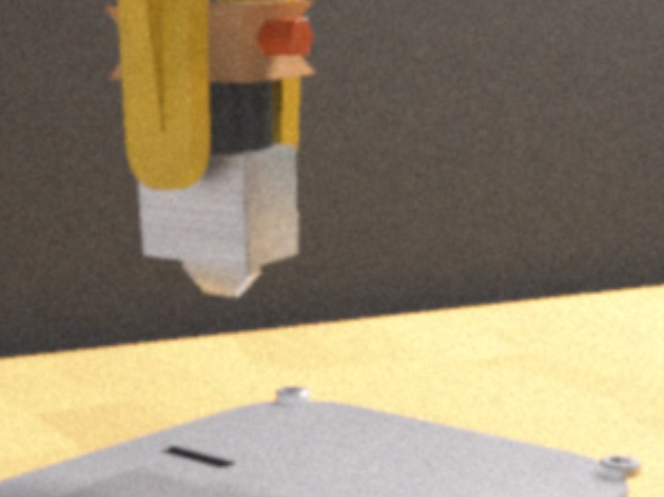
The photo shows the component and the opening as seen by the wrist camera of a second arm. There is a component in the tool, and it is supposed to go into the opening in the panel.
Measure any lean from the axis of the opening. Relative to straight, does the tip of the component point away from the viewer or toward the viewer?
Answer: away
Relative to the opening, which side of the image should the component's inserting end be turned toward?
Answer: Left
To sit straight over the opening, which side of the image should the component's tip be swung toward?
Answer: Left
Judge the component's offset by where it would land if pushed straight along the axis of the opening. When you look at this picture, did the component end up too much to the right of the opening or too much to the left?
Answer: right
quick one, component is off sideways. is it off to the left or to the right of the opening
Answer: to the right
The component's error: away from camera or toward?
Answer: Away from the camera.
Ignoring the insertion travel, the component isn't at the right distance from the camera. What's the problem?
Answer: It's too far from the camera.
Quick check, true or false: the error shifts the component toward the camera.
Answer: False
